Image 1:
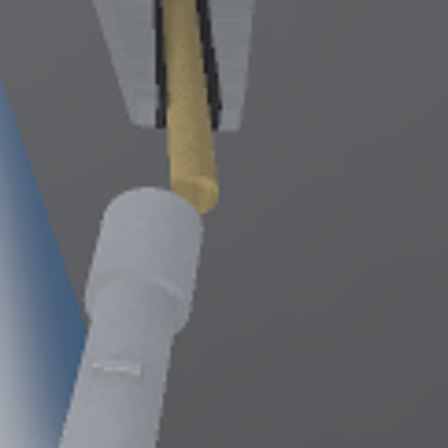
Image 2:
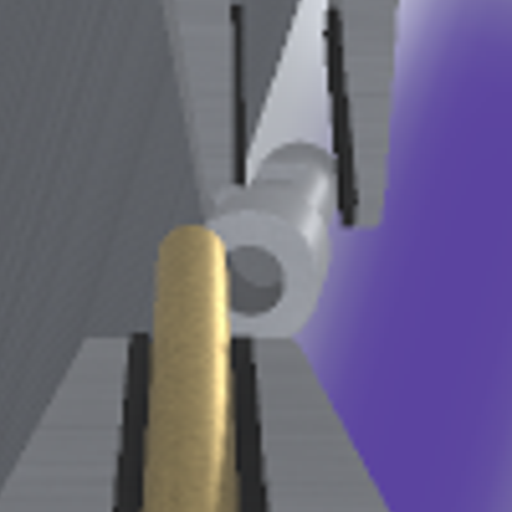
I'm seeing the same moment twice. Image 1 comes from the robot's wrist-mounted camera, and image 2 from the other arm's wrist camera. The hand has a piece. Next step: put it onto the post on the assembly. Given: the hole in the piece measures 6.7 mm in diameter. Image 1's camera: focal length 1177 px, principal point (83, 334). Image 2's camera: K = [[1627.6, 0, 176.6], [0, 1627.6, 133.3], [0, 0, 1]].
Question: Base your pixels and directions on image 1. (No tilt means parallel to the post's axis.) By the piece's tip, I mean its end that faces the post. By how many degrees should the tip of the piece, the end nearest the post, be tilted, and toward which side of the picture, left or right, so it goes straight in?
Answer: 9° to the left
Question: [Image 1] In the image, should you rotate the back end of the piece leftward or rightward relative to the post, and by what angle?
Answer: Rightward, 9°
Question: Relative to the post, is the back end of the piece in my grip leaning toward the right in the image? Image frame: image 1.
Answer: No
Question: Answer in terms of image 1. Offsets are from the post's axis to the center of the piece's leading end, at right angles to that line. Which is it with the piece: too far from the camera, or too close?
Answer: Too far from the camera, 2.5 mm.
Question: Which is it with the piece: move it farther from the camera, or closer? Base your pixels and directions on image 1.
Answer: Move it closer to the camera, 2.5 mm.
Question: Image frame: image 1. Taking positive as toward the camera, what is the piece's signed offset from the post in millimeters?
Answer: -2.5 mm
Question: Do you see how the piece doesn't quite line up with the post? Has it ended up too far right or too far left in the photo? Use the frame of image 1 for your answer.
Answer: It's ended up too far left.
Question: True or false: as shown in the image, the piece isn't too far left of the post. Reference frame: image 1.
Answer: False
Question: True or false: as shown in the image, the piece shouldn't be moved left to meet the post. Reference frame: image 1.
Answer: True
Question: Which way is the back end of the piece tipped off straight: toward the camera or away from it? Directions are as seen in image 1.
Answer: The back end is tipped away from the camera.
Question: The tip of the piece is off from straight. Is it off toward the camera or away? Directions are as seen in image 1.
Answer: toward
